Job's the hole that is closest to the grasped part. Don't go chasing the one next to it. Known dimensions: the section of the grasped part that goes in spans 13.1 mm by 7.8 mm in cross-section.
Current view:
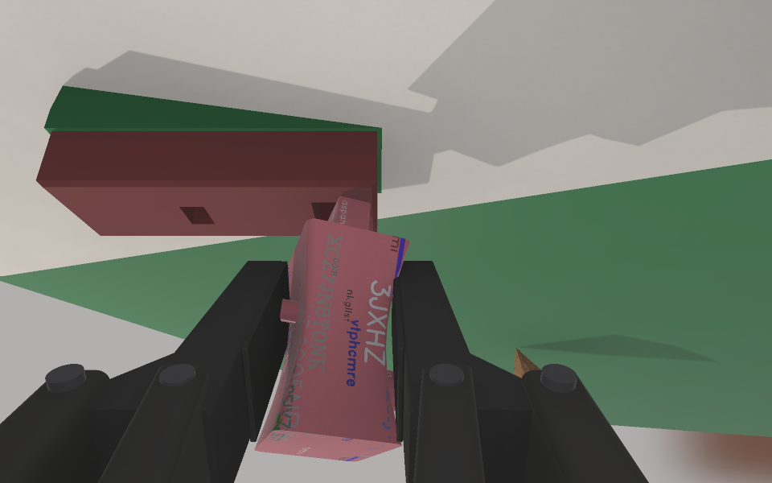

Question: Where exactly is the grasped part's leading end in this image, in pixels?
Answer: [347, 212]
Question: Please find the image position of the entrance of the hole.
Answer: [332, 215]
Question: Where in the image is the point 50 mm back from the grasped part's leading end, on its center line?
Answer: [324, 423]
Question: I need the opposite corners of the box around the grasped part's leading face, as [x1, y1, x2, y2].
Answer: [327, 195, 369, 227]
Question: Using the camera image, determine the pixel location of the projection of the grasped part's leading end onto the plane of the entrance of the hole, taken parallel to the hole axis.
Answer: [348, 208]
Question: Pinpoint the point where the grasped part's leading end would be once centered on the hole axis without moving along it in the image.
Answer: [332, 220]
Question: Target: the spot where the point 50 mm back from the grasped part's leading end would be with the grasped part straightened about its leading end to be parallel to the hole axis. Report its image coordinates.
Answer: [341, 427]
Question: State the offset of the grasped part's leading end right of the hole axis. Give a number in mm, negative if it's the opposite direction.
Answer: 4
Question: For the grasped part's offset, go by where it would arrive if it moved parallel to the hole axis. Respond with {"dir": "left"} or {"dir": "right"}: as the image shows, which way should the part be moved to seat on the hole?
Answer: {"dir": "left"}
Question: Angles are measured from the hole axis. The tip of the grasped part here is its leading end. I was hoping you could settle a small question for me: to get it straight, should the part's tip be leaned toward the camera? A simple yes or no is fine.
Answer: Yes
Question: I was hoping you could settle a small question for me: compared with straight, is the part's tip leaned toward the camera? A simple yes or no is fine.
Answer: No
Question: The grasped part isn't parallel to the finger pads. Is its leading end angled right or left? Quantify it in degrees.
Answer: right, 4°
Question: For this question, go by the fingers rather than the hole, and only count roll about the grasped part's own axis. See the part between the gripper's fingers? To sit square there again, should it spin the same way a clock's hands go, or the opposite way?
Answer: It should spin the opposite way to a clock's hands, by 18°.
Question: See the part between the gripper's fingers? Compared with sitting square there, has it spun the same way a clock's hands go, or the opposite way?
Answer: It has spun the same way as a clock's hands, by 18°.
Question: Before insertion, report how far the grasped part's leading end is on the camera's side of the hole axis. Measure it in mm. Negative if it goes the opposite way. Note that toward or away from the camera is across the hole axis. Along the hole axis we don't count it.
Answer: 5
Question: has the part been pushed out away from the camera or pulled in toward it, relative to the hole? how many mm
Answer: pulled in toward the camera, 5 mm
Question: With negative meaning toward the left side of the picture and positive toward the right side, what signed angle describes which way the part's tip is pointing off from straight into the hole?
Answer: +4°
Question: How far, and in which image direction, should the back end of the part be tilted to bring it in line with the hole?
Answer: 4° to the right
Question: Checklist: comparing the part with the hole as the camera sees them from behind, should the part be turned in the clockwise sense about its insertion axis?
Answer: No
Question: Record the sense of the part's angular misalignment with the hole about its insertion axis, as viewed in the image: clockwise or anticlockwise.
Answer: clockwise
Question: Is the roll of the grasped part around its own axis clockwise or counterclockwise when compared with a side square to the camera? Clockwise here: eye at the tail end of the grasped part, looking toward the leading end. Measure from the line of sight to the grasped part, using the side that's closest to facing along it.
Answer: clockwise
